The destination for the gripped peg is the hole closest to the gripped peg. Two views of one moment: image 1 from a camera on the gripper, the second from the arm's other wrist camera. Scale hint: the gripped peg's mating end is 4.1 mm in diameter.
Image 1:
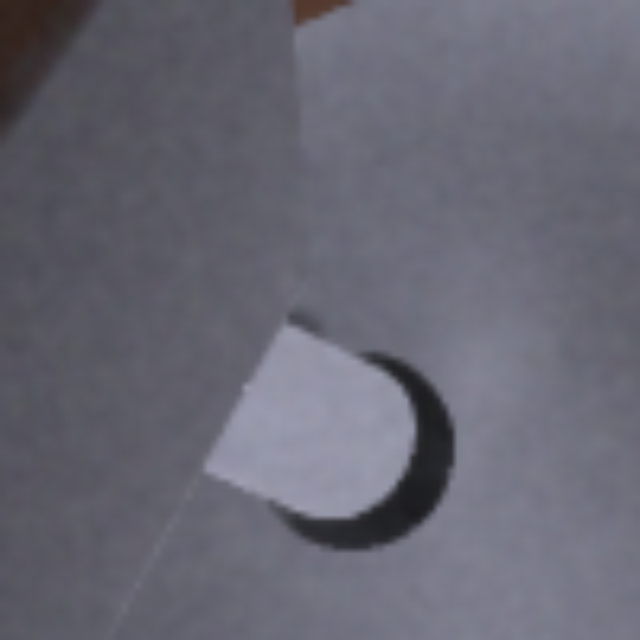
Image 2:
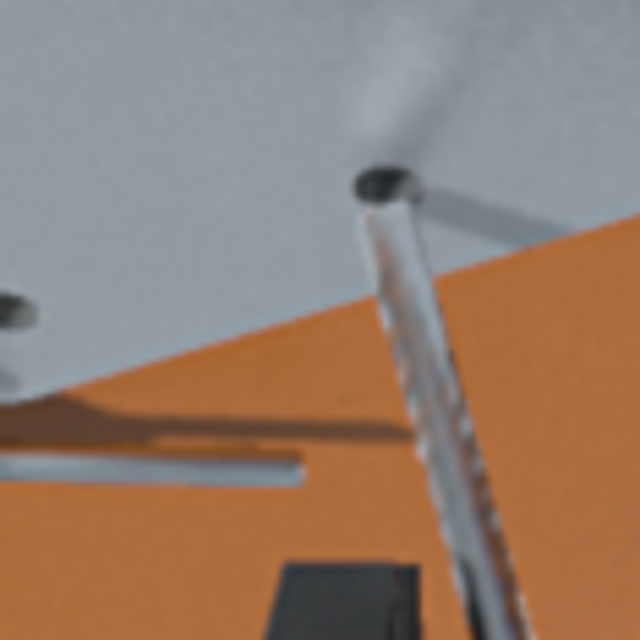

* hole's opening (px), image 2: [389, 188]

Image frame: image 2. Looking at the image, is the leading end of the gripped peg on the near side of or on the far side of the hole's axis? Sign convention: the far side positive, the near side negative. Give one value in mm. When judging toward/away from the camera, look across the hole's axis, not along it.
0.2

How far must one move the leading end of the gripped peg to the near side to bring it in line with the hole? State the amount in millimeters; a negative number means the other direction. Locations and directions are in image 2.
0.2

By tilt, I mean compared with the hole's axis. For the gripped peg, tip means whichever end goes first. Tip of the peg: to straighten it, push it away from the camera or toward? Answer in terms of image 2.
Away

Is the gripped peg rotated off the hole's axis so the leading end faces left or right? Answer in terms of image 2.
left

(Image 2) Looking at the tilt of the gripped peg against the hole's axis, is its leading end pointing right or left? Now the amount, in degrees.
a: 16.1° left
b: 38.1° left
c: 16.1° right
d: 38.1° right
a
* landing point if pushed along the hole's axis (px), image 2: [383, 189]
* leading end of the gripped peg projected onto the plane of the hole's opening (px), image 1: [370, 446]
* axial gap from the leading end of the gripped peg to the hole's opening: 1.8 mm
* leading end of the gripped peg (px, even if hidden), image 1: [350, 445]
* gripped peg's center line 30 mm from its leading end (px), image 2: [494, 615]
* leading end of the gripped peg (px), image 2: [383, 211]
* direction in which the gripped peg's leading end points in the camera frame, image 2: [-0.26, -0.95, 0.19]
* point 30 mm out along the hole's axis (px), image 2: [378, 572]
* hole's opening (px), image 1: [354, 450]

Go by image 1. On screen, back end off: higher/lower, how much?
Higher, 12.7°
